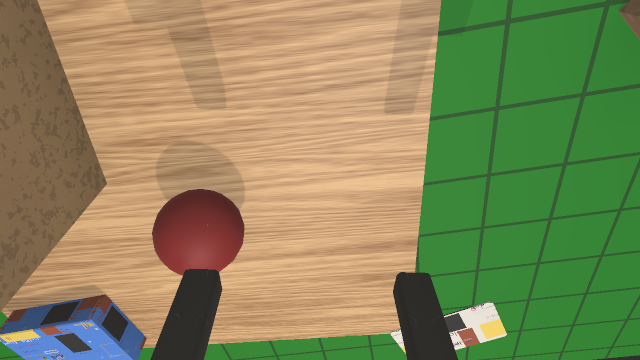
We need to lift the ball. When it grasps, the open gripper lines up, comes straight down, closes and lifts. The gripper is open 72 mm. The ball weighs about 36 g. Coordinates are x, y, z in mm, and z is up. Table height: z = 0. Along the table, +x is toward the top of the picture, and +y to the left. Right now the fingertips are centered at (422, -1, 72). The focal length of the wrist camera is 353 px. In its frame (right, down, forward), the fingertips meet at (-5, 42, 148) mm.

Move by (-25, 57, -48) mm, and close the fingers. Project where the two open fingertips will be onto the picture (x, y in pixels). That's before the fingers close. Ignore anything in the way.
(146, 240) and (273, 242)

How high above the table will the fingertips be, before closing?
24 mm

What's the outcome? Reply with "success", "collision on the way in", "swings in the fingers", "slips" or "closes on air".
success

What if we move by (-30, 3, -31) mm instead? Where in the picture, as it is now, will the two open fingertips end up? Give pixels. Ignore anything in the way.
(238, 269) and (371, 271)

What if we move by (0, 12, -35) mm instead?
(213, 221) and (357, 224)
